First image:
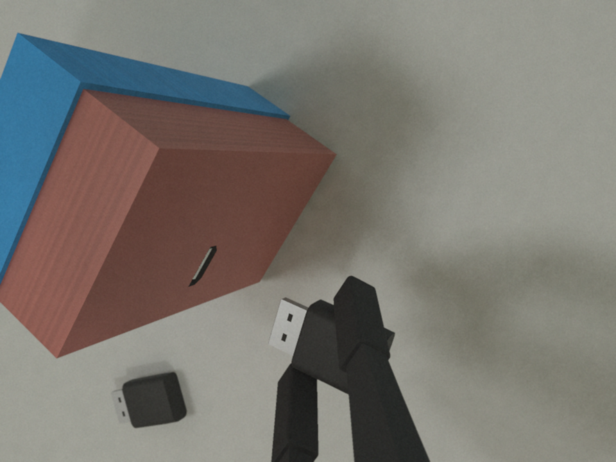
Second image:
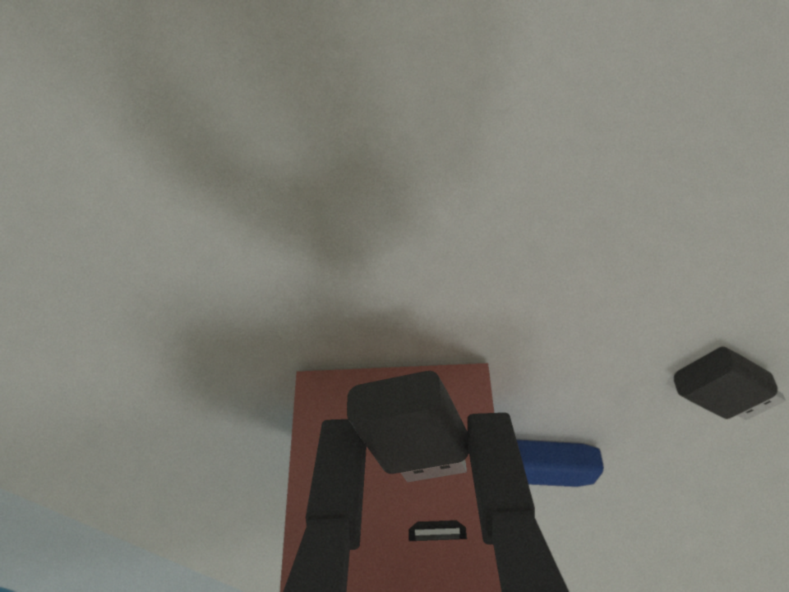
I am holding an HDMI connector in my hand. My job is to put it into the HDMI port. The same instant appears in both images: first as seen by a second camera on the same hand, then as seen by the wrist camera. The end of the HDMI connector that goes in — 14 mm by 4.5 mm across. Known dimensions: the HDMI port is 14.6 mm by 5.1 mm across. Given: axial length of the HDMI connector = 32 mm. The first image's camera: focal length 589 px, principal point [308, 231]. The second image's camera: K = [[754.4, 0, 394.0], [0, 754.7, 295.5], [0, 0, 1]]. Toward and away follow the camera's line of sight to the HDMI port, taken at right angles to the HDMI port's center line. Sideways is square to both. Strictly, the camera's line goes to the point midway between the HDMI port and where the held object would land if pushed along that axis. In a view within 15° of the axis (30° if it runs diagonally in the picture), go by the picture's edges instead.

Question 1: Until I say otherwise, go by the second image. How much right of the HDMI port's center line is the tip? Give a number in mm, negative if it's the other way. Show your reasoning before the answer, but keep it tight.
Tip at [436, 468], HDMI port at [437, 530]
Gap along the axis ≈ 26.4 mm
Pushed straight in, it lands at [436, 517]
Its miss has a component of 0.6 px left
Scale that way ≈ 3.94 px/mm
Offset = 0.6 / 3.94 = 0.2 mm
Final answer: -0.2
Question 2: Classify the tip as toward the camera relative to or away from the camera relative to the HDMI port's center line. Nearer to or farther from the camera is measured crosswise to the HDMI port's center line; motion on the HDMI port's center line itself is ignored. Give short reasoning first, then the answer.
The second image: tip at [436, 468], HDMI port at [437, 530]
The first image: tip at [277, 319], HDMI port at [204, 265]
Let g be the gap along the axis, d the offset away from the second image's camera, and s the offset to the right in the second image
s ≈ -0.2 mm
In the second image it looks 13.5 mm out along the axis: 0.39 g + 0.92 d = 13.5
In the first image it looks 25.6 mm out along the axis: 0.93 g + 0.34 d + 0.16 s = 25.6
Solving: g = 26.3 mm, d = 3.5 mm
Final answer: away
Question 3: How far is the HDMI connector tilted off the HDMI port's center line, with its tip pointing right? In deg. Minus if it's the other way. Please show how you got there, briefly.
Tip at [436, 468]
30 mm back along its center line: [395, 401]
If it were straight, that would be at [435, 397]
The difference has a component of 40.2 px left
At about 5.02 px/mm, that's 40.2 / 5.02 = 8.0 mm
Its back end leans asin(8.0 / 30) = 15° that way, so its tip points right
Final answer: 15
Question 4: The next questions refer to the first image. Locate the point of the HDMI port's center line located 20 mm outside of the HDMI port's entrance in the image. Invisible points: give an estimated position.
[254, 308]
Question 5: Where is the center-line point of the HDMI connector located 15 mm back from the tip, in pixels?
[324, 341]
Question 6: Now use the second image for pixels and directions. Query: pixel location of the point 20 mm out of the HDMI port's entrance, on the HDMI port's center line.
[437, 495]
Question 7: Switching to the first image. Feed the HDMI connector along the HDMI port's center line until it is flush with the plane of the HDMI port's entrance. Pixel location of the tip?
[210, 263]
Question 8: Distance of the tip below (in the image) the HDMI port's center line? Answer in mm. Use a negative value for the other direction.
-1.6
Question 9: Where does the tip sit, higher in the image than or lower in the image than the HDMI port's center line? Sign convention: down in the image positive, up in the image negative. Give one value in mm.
-1.6
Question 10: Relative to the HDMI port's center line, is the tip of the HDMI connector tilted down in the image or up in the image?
down
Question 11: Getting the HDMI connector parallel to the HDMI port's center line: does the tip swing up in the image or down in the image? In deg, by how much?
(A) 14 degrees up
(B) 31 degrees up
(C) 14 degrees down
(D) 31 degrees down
A
